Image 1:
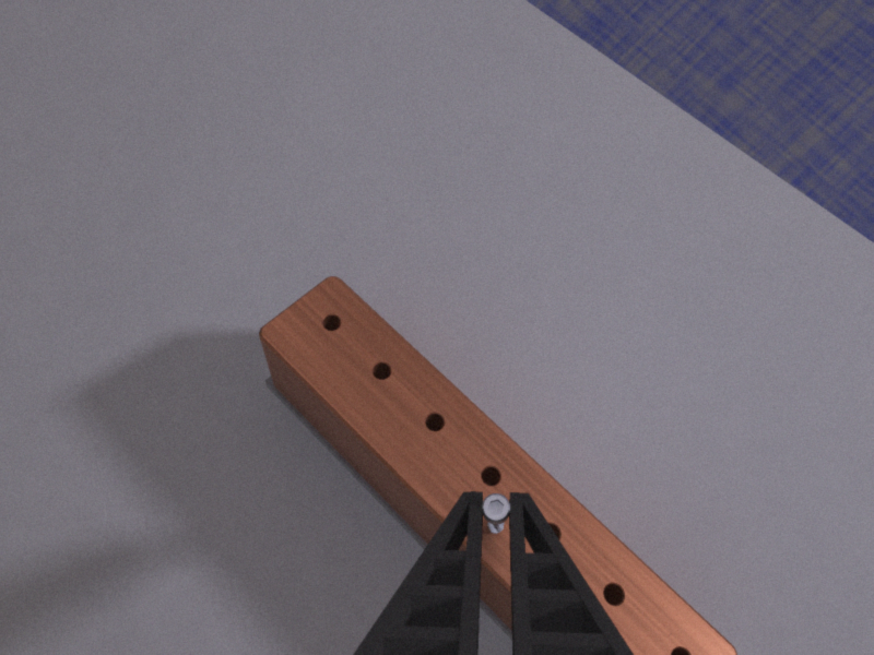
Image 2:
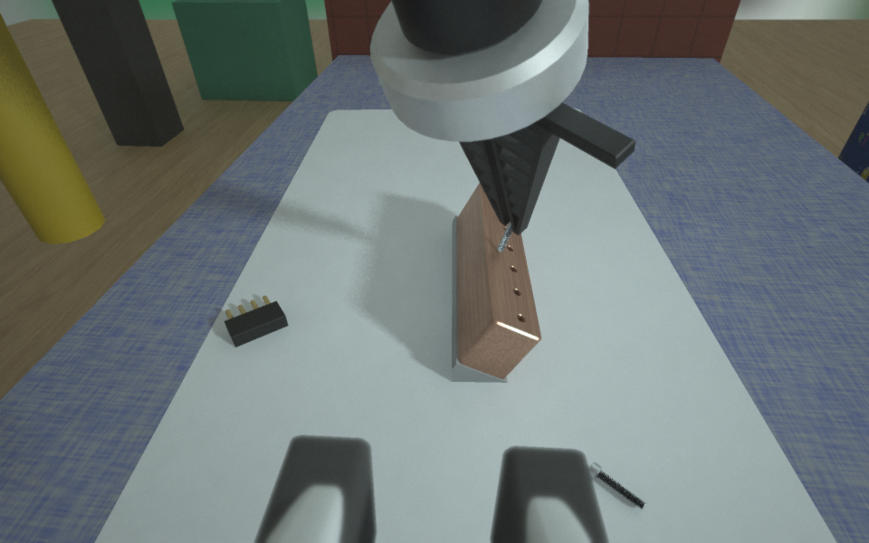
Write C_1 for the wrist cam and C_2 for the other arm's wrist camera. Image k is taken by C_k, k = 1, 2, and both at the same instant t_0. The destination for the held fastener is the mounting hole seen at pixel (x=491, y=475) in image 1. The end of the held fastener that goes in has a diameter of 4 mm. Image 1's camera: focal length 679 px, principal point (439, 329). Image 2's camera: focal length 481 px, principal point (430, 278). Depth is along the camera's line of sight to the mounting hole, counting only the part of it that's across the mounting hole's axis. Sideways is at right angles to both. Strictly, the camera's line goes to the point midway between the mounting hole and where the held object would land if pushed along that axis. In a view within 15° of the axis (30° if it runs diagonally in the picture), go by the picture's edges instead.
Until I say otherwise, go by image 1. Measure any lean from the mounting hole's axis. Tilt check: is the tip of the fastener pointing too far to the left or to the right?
right
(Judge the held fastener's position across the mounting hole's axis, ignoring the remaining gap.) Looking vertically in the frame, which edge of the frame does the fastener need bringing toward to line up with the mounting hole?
The top edge
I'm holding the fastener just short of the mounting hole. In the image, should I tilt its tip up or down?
Down
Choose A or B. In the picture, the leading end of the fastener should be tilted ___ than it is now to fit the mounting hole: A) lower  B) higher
A
